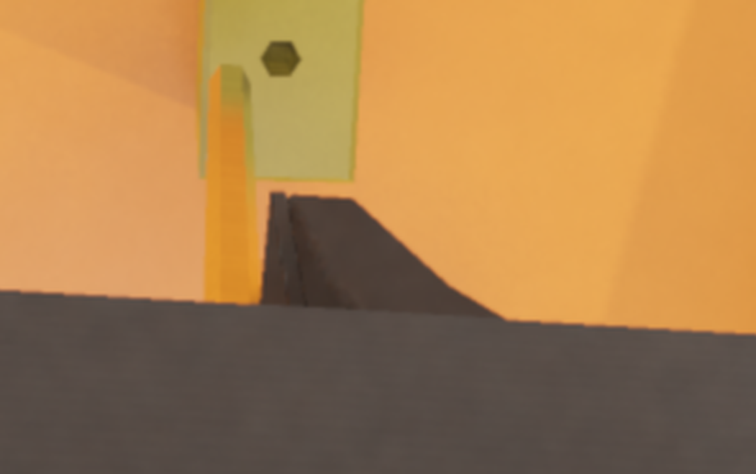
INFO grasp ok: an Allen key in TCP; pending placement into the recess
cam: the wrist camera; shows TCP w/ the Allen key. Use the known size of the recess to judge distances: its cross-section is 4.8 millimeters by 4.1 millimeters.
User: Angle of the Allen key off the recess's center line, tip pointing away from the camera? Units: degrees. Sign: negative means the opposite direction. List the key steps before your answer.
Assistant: If it were straight, the Allen key would be seen about 18° from end-on
It's seen about 20° from end-on
Its rear end leans 20 - 18 = 2° away from the camera, so its tip points towards the camera
=> -2
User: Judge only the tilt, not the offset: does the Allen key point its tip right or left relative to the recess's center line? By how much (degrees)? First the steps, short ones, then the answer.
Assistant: Tip at [229, 80]
30 mm back along its center line: [231, 197]
If it were straight, that would be at [242, 187]
The difference has a component of 12.3 px left
At about 11.27 px/mm, that's 12.3 / 11.27 = 1.1 mm
Its rear end leans asin(1.1 / 30) = 2° that way, so its tip points right
=> right, 2°
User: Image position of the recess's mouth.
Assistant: [280, 58]
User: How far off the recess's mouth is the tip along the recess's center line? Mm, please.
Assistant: 7.5 mm
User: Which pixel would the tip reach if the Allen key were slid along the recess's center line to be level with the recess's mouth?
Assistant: [227, 59]
